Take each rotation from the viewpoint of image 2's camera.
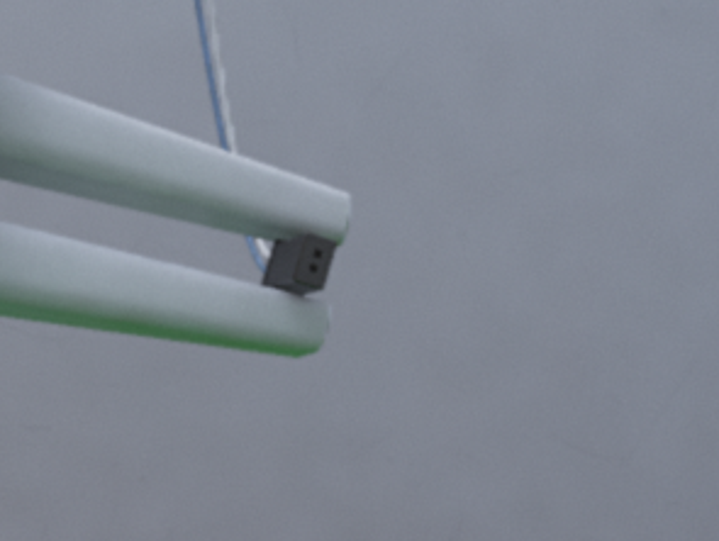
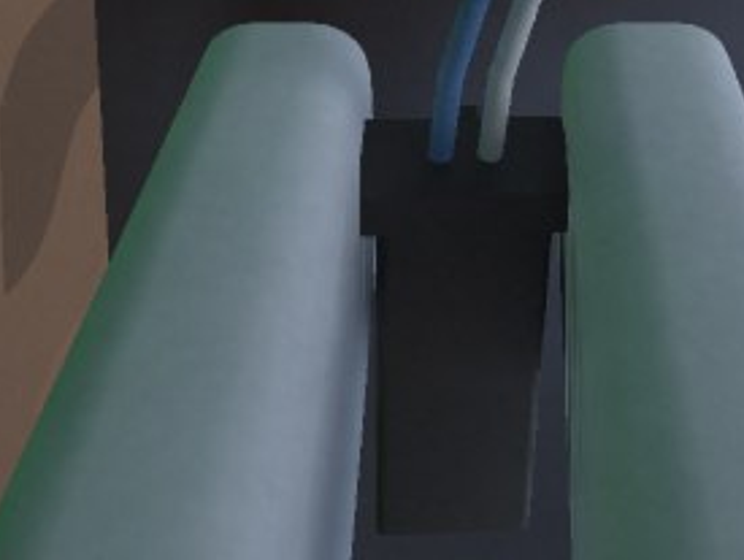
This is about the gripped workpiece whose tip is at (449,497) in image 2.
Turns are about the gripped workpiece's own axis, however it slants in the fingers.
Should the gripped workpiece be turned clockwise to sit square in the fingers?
Yes
